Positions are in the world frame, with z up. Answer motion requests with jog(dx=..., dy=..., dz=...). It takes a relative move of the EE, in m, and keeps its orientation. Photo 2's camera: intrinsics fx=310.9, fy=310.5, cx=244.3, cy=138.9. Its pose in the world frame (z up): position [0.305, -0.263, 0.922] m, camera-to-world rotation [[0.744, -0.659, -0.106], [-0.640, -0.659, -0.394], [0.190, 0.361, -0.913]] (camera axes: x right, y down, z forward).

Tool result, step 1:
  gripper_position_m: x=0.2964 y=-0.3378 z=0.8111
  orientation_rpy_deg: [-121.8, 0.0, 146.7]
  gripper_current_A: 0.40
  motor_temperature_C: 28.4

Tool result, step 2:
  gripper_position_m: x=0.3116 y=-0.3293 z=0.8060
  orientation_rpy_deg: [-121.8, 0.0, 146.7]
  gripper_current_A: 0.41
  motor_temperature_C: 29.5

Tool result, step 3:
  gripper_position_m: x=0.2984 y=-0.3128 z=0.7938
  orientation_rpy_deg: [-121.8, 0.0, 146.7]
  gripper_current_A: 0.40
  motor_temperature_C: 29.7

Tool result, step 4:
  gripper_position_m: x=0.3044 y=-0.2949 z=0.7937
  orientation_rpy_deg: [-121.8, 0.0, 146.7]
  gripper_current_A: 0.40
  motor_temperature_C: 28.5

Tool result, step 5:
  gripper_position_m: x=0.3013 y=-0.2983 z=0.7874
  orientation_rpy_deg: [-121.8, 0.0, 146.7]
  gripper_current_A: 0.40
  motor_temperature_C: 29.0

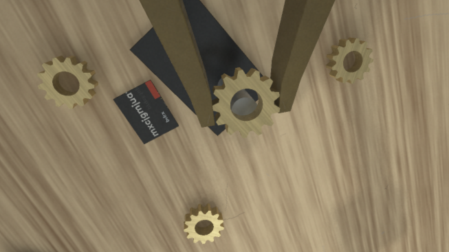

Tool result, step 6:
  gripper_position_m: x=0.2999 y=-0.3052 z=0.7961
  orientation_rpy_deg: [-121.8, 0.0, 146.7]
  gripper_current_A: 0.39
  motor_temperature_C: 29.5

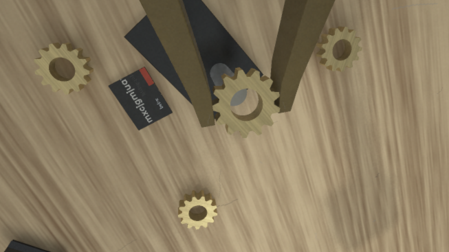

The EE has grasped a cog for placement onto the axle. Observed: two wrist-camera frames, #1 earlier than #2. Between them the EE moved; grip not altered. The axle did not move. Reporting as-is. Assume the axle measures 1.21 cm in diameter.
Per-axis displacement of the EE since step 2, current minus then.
x=-0.0117 y=0.0241 z=-0.0099
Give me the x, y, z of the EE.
x=0.2999 y=-0.3052 z=0.7961
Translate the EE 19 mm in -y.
jog(dx=0.0000, dy=-0.0190, dz=0.0000)
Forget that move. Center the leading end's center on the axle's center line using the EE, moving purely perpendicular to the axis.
jog(dx=-0.0012, dy=0.0014, dz=0.0000)
